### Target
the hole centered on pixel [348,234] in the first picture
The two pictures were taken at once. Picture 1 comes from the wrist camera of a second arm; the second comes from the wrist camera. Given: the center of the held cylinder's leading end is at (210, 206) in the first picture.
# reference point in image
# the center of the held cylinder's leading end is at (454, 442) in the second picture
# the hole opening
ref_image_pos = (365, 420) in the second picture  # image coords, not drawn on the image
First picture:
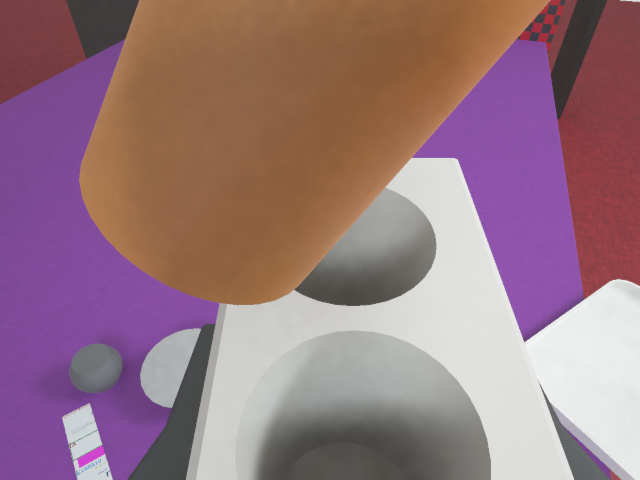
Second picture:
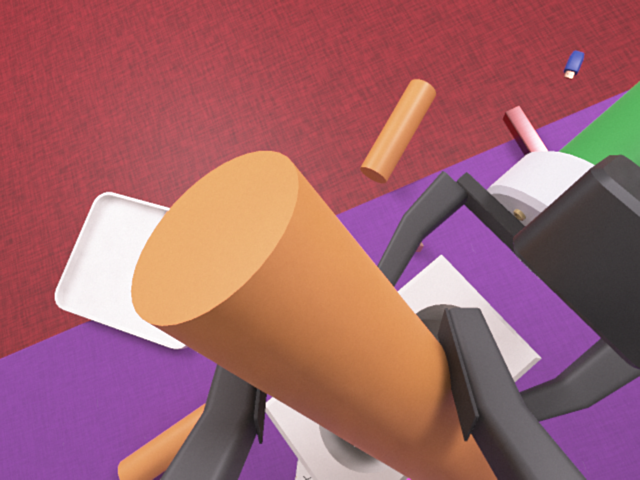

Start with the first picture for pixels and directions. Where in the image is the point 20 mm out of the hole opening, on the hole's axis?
(354, 146)

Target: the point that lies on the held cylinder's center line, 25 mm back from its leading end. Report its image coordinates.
(321, 24)

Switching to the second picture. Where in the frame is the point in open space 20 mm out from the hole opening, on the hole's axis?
(363, 427)

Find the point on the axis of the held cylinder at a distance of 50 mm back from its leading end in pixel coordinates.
(380, 377)

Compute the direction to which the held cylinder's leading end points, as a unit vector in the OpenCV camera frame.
[0.52, 0.57, 0.63]

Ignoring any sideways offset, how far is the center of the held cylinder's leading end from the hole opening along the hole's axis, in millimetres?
23.4 mm

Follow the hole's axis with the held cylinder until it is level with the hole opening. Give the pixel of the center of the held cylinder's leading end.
(443, 432)

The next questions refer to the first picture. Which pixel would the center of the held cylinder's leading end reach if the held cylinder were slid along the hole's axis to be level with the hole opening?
(236, 314)

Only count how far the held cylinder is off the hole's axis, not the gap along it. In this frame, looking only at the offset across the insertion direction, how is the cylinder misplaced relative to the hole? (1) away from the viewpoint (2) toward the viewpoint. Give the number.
2

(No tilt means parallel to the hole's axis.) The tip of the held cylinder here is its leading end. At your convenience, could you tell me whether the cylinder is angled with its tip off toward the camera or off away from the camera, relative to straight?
Toward

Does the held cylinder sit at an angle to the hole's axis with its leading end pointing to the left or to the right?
left

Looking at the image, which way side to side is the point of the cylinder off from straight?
Left

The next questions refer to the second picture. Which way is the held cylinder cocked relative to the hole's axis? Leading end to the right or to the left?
right
